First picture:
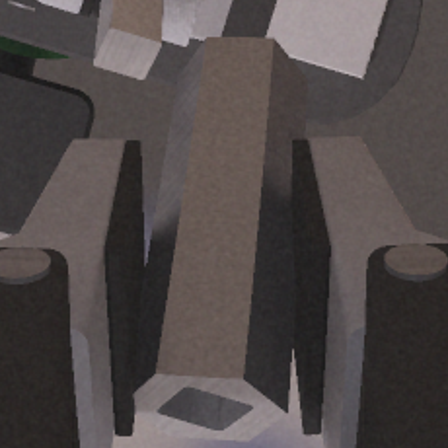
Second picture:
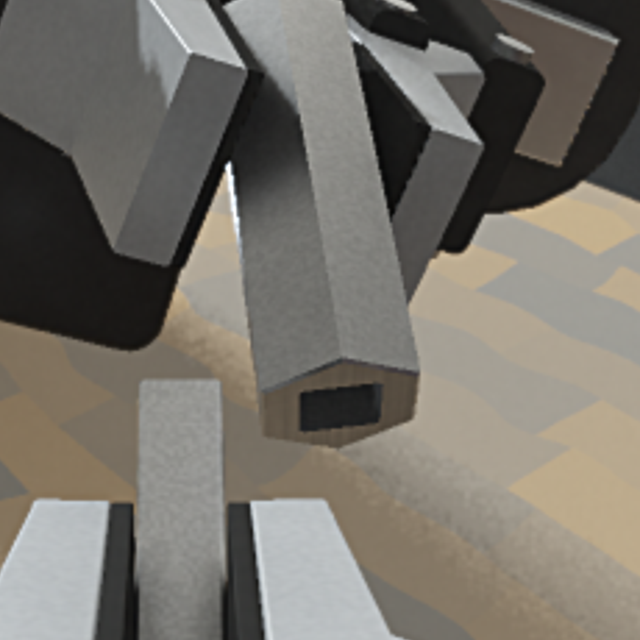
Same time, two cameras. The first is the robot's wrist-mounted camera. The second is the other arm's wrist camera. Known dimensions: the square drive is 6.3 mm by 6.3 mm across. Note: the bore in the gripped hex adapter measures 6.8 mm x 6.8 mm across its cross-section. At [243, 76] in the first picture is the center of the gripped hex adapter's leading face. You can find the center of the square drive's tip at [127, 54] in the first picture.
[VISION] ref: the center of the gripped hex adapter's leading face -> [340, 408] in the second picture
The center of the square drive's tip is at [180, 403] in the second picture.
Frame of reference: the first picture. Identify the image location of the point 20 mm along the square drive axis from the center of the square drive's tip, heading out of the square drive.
[115, 189]
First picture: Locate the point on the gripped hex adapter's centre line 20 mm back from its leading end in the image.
[227, 217]
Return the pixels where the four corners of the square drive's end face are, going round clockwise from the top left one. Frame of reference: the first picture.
[109, 27], [162, 43], [143, 80], [92, 65]
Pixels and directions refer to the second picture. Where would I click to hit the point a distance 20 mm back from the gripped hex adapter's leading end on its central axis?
[307, 210]
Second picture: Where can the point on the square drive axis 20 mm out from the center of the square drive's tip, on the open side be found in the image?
[180, 209]
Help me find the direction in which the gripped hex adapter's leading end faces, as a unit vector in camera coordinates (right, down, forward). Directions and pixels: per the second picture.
[0.07, 0.79, -0.60]
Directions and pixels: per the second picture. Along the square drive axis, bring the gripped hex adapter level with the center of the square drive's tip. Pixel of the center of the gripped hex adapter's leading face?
[341, 427]
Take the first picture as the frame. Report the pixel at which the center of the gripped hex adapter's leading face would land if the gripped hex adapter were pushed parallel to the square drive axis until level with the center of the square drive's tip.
[242, 64]
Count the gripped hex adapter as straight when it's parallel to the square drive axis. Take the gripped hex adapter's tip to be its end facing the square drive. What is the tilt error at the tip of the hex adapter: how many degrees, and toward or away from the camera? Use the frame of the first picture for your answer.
2.0° toward the camera
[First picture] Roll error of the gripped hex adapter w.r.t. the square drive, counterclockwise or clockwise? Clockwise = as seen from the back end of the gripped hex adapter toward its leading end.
Clockwise
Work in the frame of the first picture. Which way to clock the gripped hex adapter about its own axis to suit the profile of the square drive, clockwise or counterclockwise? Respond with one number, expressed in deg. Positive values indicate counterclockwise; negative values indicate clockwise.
+4.0
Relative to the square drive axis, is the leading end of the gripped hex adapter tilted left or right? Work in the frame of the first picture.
Right
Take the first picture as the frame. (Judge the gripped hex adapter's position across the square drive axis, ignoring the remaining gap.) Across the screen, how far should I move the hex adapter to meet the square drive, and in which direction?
13.3 mm to the left
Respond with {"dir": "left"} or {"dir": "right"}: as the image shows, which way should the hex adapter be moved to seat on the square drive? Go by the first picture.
{"dir": "left"}
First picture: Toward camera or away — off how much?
1.2 mm away from the camera.
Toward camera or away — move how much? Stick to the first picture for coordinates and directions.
1.2 mm toward the camera.
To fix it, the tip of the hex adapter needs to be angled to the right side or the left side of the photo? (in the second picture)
It needs to be angled to the left side.
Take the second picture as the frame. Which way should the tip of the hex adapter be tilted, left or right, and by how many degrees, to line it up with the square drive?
Left, 4.4 degrees
